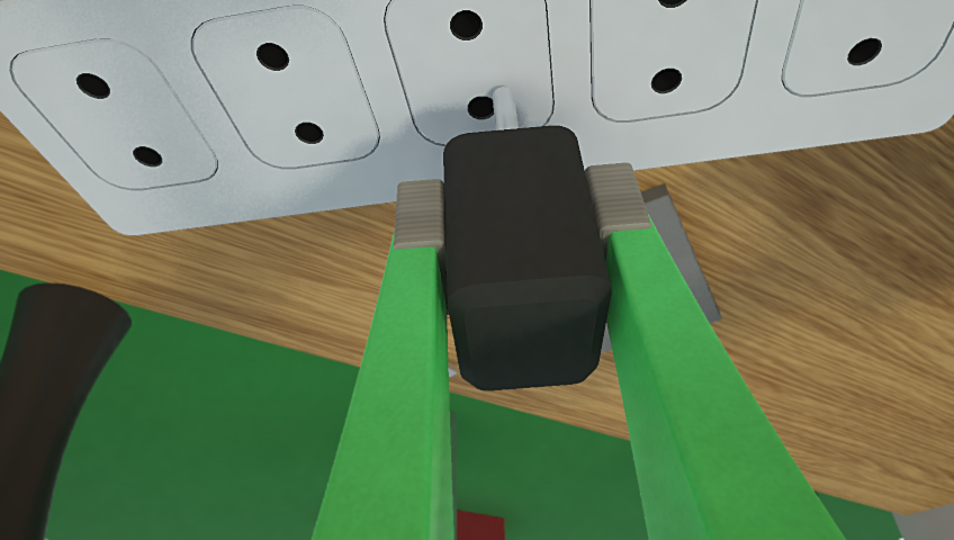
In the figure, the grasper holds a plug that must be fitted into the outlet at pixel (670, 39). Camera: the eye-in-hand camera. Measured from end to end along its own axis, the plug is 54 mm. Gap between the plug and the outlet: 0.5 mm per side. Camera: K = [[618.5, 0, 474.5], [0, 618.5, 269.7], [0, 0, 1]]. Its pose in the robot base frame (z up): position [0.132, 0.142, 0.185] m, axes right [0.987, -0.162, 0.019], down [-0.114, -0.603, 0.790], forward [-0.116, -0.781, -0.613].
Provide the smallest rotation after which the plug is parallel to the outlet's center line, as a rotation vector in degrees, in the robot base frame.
[0, -2, 0]
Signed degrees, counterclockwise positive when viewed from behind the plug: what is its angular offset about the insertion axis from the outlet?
-5
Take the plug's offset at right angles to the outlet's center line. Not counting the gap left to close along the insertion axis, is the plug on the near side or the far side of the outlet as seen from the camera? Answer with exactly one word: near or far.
far
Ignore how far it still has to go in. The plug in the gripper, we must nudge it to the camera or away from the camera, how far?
To the camera, 10.5 mm.
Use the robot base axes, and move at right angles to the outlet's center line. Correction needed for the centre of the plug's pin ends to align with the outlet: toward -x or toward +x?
+x
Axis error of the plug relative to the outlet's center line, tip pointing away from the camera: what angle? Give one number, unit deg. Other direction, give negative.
-1
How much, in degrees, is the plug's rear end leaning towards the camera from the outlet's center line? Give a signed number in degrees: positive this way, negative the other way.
-1
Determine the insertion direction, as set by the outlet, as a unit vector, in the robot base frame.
[0.00, 0.00, -1.00]
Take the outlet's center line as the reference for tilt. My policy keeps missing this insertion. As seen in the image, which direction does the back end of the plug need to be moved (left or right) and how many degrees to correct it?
Left, 2 degrees
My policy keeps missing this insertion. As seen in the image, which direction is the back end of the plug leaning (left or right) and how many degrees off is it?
Right, 2 degrees
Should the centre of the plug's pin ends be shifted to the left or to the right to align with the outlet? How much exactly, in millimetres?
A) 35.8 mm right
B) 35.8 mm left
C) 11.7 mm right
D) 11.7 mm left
A
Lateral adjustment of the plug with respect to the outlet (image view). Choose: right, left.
Right
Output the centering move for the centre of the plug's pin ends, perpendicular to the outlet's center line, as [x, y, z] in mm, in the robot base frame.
[34.0, 15.4, 0.0]
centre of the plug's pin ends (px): (504, 130)
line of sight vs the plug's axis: 40 degrees
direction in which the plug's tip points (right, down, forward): [-0.05, -0.79, 0.61]
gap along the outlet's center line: 1.2 mm
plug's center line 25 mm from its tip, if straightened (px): (510, 216)
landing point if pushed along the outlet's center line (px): (504, 127)
